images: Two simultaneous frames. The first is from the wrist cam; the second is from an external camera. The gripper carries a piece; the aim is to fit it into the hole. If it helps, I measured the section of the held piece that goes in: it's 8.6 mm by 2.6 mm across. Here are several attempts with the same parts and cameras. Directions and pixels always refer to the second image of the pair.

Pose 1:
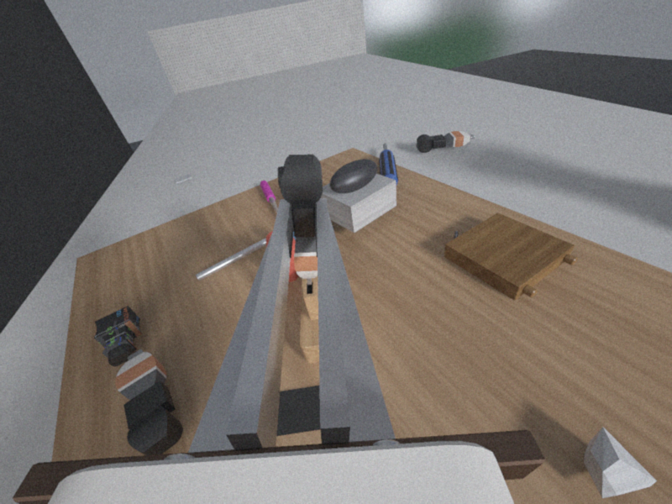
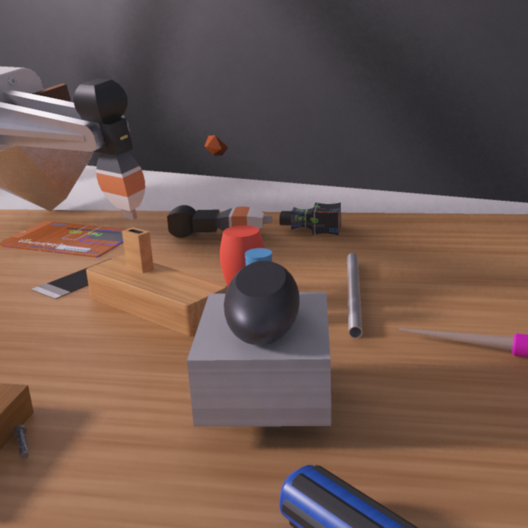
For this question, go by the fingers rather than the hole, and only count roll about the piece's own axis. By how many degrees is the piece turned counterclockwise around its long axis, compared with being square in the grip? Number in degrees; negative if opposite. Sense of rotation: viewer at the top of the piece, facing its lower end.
0
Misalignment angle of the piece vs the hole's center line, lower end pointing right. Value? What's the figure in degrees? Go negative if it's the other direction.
7
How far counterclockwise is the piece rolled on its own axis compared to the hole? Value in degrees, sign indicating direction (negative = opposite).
0
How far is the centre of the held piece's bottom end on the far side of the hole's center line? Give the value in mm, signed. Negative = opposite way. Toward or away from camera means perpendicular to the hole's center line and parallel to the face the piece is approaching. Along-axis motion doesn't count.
-0.2
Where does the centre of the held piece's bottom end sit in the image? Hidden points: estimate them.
(130, 217)
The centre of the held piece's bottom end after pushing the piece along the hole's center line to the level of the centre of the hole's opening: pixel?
(132, 231)
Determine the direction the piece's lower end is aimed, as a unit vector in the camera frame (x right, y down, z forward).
[0.14, 0.87, 0.48]
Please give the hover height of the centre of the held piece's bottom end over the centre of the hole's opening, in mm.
7.8 mm

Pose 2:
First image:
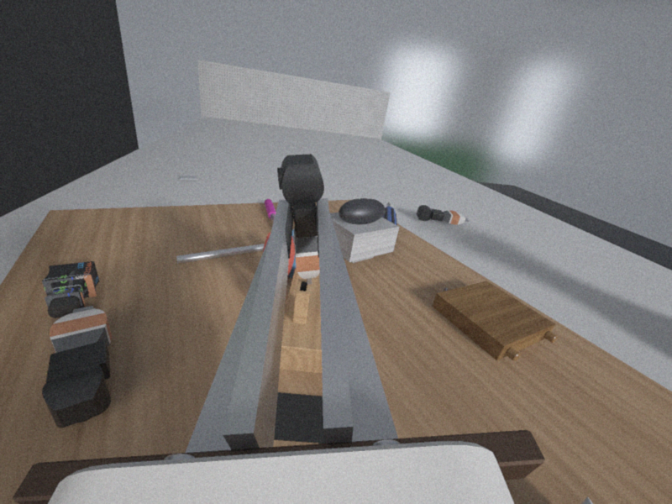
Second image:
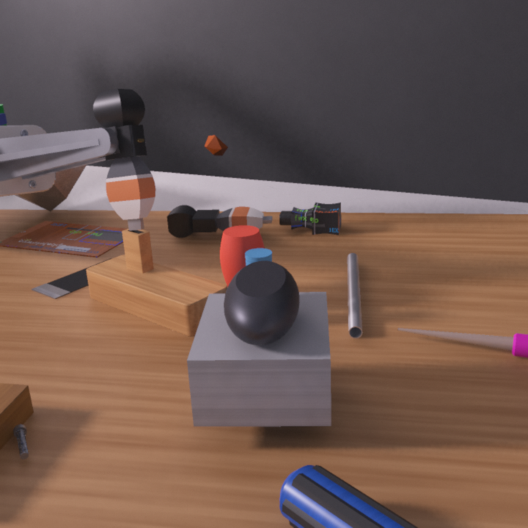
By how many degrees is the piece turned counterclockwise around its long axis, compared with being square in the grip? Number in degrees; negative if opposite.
6
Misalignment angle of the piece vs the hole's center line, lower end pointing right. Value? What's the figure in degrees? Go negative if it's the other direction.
1
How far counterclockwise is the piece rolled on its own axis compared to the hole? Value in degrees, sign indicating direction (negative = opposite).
11
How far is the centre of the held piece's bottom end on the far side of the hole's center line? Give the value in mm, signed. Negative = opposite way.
-4.7
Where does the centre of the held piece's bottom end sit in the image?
(136, 229)
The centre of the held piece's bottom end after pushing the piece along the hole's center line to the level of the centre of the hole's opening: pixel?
(137, 234)
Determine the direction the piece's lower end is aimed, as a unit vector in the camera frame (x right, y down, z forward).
[0.11, 0.98, 0.15]
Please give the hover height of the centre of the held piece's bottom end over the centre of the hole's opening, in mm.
2.3 mm

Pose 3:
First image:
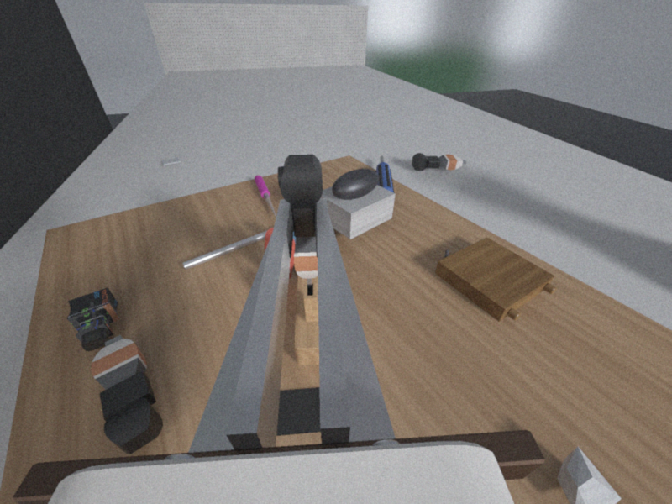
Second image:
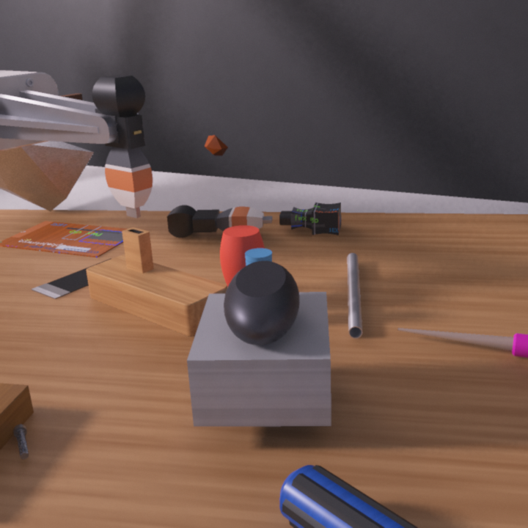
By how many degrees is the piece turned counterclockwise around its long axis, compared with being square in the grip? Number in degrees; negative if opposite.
0
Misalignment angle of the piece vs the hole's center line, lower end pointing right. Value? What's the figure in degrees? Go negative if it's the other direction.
0
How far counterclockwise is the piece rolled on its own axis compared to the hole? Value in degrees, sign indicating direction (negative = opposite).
0
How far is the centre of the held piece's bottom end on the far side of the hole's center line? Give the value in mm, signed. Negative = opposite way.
0.0
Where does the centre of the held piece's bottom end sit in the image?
(133, 216)
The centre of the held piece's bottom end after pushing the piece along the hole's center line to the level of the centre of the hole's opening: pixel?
(135, 231)
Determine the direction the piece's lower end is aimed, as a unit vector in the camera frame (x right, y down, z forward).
[0.05, 0.93, 0.37]
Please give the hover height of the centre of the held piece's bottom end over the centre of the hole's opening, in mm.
8.2 mm
